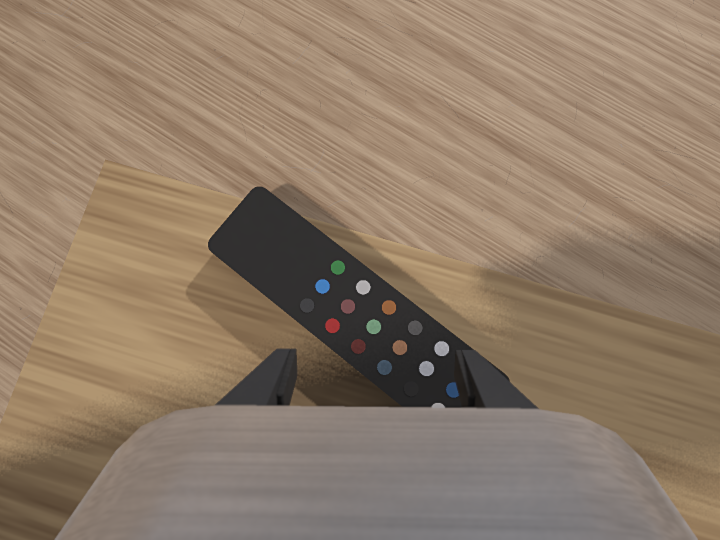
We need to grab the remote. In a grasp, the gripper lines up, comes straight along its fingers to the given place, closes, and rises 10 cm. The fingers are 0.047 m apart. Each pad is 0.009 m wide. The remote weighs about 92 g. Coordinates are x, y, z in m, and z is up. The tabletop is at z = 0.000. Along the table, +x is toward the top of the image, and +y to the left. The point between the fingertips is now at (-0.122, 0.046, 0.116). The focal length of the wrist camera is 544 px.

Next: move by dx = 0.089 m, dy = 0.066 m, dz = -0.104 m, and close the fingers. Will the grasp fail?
Yes

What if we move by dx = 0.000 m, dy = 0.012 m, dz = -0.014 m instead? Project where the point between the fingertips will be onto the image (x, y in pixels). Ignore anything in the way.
(338, 362)

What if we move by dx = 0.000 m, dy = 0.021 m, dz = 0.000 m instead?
(307, 362)

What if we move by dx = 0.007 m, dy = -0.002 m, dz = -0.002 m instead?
(382, 338)

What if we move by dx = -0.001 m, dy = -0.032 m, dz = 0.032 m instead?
(510, 367)

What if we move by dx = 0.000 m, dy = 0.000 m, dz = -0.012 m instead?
(375, 362)

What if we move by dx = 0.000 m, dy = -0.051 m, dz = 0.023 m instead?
(577, 361)

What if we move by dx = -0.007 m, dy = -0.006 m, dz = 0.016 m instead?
(399, 387)

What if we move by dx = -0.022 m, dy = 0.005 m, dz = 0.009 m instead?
(357, 442)
